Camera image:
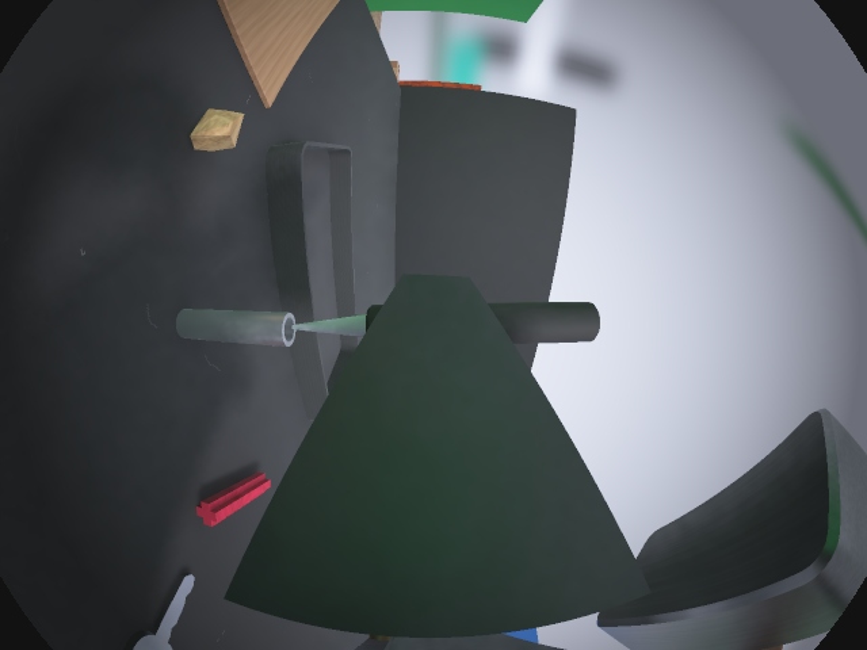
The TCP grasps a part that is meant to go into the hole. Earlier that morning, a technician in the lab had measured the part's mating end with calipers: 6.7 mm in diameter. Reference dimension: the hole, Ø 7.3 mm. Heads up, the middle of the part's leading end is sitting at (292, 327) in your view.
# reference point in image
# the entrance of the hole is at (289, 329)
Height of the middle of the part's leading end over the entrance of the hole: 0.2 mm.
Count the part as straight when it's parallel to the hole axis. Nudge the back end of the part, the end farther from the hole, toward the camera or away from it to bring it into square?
Away from it
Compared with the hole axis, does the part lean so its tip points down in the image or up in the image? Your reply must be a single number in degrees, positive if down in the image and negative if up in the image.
3
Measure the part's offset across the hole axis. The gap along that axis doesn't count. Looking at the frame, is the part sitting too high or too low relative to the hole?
Too high
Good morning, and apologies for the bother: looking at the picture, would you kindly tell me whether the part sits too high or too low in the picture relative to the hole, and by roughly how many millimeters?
Too high, by 0.8 mm
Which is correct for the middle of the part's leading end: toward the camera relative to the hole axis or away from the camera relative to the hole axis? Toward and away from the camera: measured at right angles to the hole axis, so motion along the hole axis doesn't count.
Away
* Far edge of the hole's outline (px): (293, 329)
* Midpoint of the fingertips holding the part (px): (433, 313)
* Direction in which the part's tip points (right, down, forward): [-1.00, 0.02, 0.02]
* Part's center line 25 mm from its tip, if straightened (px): (372, 330)
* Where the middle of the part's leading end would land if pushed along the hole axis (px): (292, 327)
